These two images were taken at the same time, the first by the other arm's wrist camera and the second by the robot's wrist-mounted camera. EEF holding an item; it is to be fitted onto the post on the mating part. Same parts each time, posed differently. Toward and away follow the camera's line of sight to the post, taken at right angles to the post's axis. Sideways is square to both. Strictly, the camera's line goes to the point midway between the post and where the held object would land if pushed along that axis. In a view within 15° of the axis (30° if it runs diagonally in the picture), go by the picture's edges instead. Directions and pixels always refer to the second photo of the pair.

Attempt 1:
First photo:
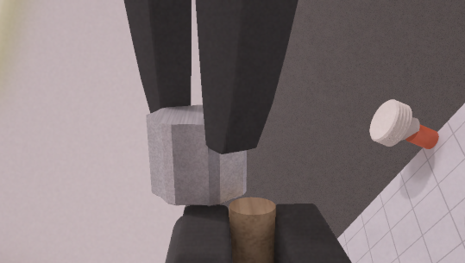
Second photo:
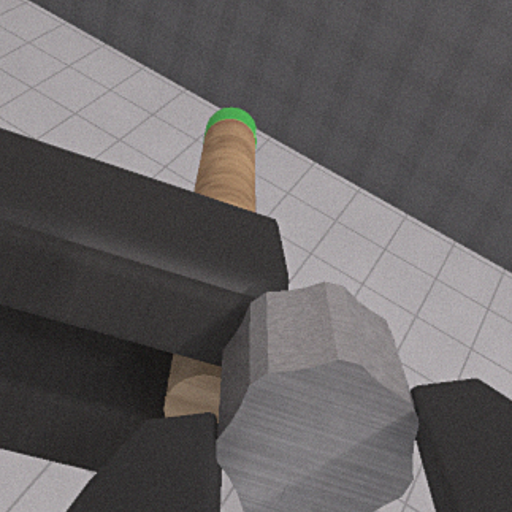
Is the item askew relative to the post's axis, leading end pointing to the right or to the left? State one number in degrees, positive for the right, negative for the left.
0
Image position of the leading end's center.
(309, 358)
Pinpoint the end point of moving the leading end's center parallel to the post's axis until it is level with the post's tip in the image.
(309, 357)

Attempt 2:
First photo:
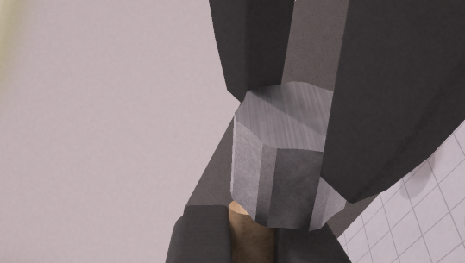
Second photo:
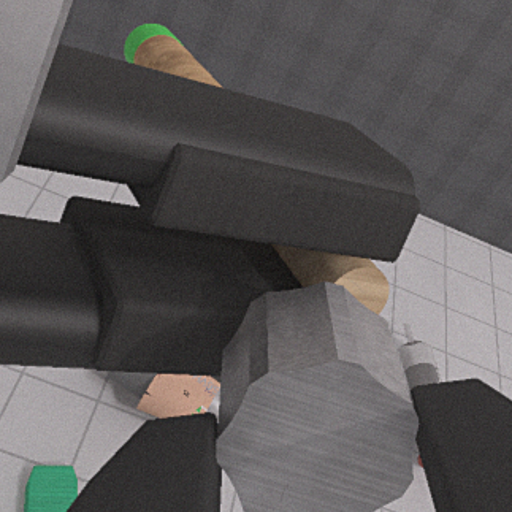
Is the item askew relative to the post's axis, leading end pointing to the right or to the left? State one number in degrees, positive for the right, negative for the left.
13
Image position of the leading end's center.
(309, 358)
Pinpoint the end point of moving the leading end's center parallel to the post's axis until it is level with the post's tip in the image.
(291, 331)

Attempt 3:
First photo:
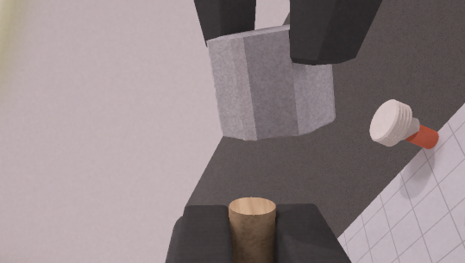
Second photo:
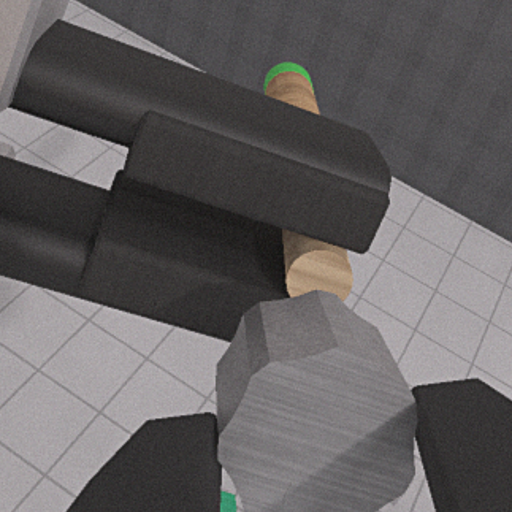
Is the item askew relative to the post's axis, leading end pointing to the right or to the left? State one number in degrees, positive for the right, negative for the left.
-4
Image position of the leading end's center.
(302, 371)
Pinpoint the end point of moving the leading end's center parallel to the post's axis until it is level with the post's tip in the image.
(295, 302)

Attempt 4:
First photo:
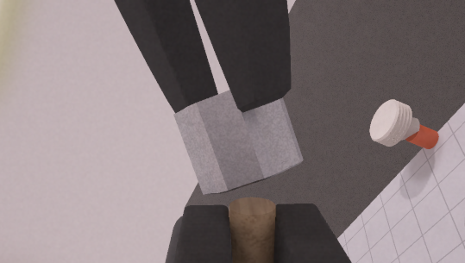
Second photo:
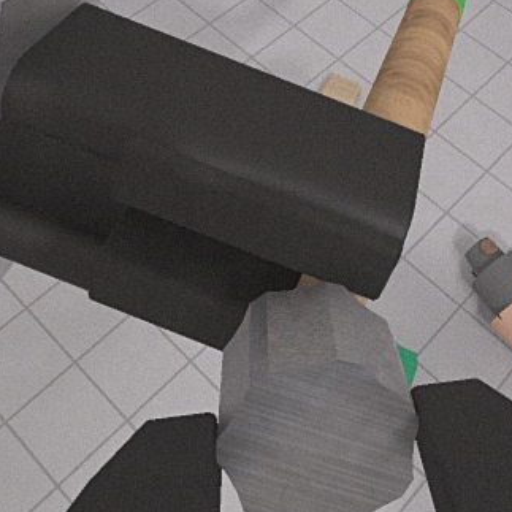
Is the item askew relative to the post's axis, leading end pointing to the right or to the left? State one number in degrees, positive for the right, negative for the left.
-14
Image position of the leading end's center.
(309, 358)
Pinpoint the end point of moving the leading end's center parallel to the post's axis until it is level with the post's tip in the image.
(321, 323)

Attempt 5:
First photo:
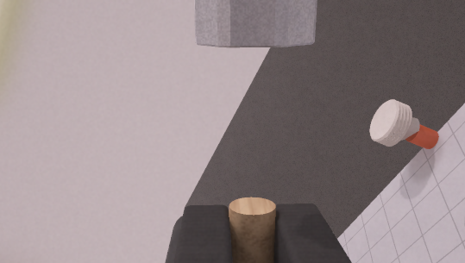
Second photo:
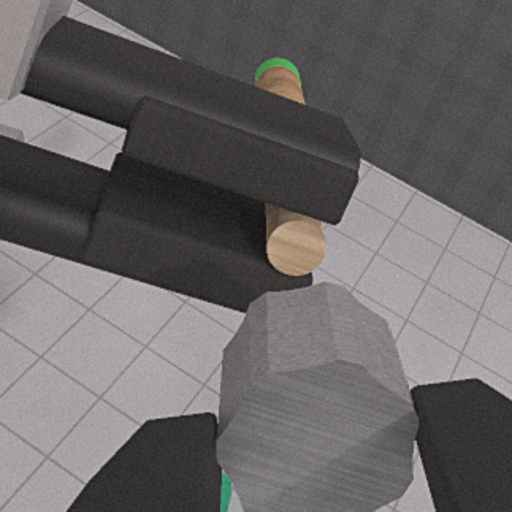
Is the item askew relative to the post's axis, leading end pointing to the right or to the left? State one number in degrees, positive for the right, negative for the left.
0
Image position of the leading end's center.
(309, 358)
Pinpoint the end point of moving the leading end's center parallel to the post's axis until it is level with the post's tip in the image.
(296, 248)

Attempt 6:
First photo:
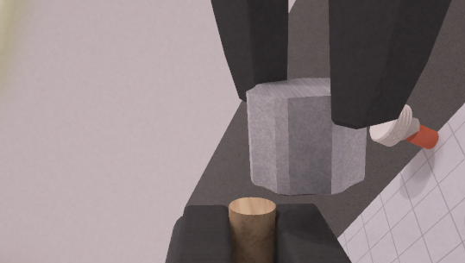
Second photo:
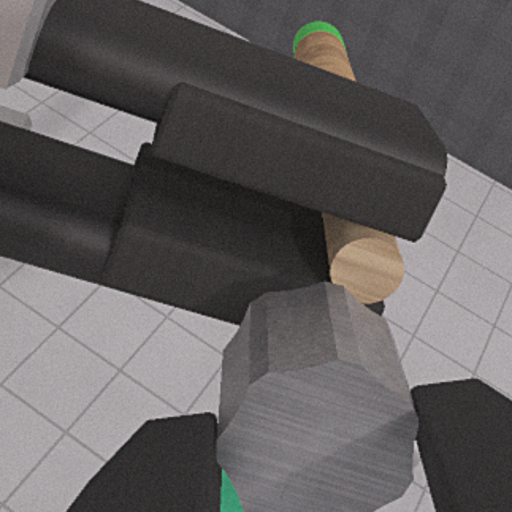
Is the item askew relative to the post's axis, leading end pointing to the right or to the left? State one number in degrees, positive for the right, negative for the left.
-2
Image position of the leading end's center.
(309, 358)
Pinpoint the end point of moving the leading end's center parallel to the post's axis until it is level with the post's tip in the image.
(306, 323)
